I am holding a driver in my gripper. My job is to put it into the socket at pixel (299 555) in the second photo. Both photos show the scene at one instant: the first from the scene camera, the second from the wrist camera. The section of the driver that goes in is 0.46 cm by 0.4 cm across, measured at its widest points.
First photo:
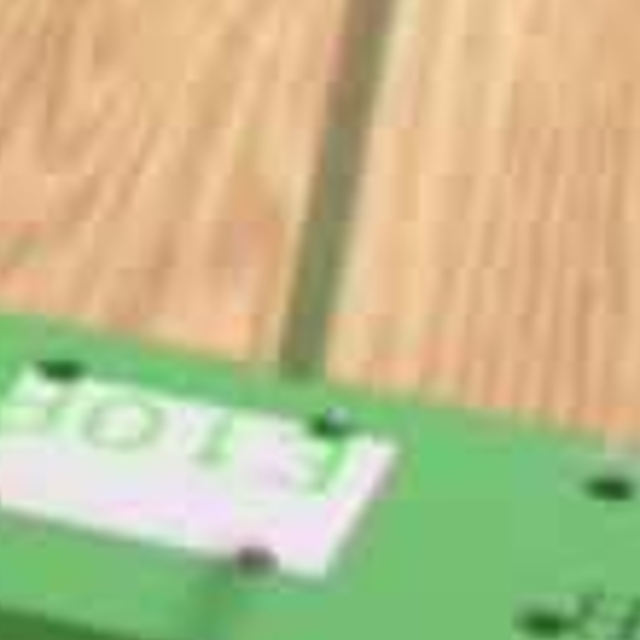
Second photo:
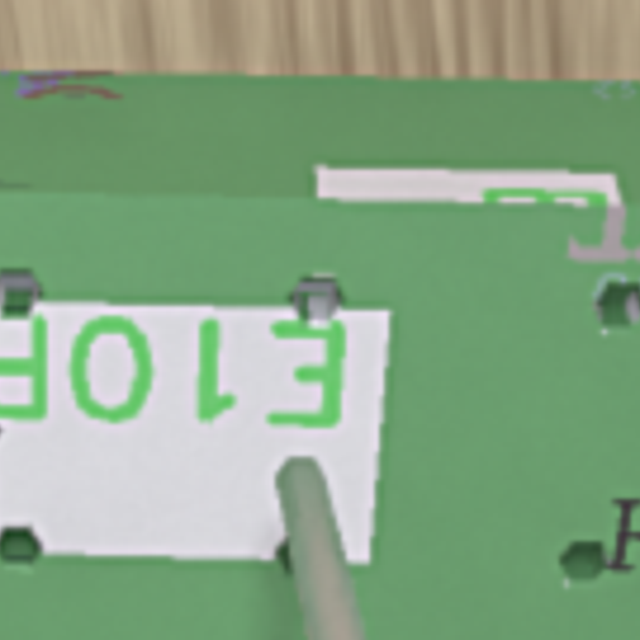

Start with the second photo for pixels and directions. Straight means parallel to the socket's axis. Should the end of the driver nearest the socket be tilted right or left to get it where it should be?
right

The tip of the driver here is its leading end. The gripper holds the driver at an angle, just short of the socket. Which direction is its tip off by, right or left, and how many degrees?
Left, 6 degrees

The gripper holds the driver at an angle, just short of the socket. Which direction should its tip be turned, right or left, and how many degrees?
Right, 6 degrees

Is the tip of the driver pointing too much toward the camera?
Yes

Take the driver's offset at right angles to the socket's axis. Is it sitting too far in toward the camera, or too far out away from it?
Too far in toward the camera

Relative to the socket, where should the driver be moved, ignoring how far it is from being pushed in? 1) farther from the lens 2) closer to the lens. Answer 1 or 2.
1
